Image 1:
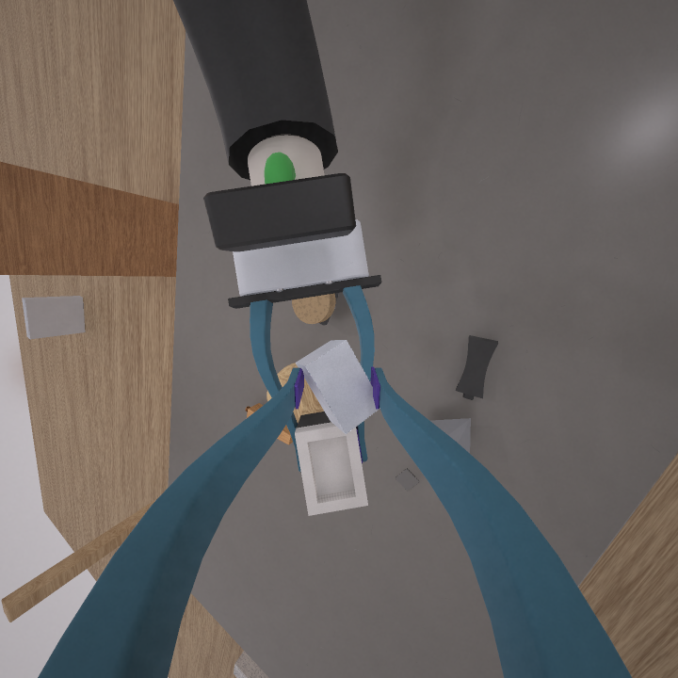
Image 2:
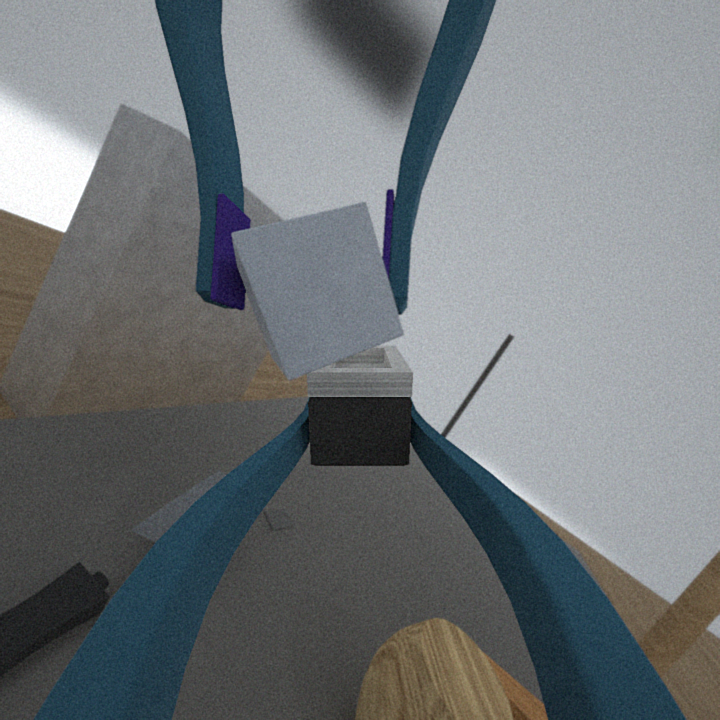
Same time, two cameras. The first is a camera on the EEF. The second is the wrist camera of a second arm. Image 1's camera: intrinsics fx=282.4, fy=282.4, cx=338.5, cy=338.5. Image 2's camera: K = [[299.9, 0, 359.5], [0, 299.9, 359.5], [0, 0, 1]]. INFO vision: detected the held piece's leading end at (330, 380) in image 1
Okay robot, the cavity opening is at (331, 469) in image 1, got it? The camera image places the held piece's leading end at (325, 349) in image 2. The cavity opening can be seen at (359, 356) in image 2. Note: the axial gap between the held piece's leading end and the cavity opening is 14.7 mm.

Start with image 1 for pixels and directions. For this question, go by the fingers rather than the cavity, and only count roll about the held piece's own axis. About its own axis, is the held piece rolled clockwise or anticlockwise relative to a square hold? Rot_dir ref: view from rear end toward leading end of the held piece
anticlockwise
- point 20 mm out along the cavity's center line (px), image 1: (331, 487)
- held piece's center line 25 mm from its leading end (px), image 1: (346, 387)
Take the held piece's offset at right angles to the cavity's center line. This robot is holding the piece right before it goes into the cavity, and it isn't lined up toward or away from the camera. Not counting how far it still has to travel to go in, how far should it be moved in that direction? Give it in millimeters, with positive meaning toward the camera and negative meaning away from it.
-58 mm
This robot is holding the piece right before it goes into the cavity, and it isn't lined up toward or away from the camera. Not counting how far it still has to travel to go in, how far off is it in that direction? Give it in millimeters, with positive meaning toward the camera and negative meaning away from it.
+58 mm
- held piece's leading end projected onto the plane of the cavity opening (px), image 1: (330, 376)
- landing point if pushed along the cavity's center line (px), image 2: (326, 405)
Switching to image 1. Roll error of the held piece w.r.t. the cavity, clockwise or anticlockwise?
anticlockwise
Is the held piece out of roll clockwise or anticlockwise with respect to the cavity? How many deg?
anticlockwise, 21.4 degrees
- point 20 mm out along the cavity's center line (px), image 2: (359, 310)
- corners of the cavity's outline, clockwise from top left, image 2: (336, 348), (383, 348), (392, 367), (327, 367)
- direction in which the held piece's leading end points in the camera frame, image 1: [-0.33, 0.01, 0.94]
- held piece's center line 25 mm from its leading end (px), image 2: (288, 245)
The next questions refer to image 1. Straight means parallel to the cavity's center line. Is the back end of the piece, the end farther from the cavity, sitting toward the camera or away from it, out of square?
Toward the camera
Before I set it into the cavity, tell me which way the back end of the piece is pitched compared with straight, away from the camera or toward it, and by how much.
Toward the camera by 2.8°
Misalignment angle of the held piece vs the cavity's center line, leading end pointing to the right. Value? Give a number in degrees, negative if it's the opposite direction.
-17.5
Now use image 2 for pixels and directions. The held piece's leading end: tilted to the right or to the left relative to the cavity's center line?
right
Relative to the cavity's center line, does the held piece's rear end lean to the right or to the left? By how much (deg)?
left, 17.7 degrees
